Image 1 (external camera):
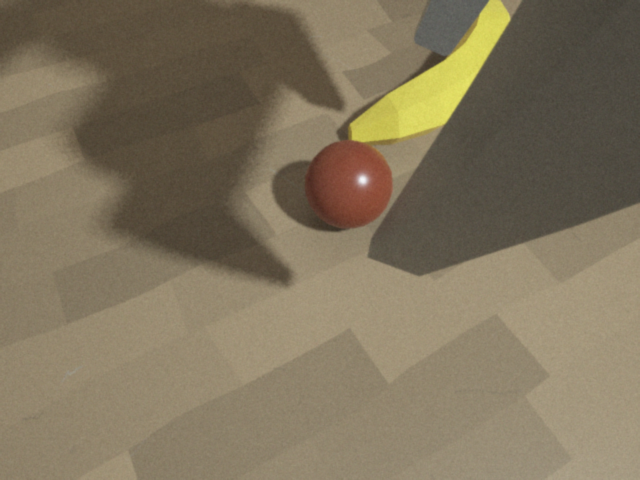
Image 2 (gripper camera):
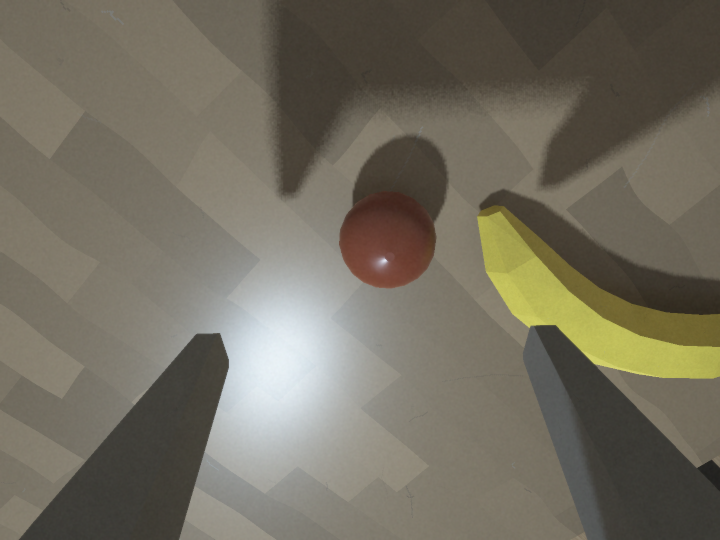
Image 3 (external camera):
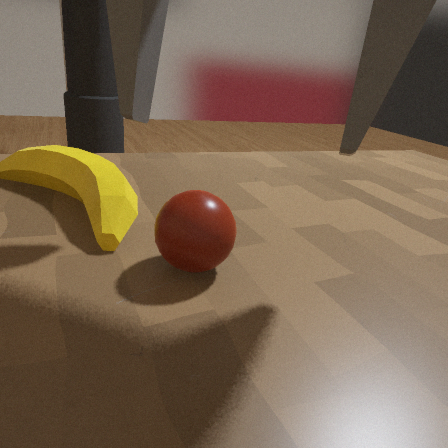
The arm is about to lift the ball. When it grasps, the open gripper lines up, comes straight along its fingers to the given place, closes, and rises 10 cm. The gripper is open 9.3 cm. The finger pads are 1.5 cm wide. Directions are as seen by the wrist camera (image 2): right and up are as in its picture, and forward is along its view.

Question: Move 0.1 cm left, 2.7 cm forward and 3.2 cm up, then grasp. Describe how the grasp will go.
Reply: It's held firmly, and lifts cleanly.
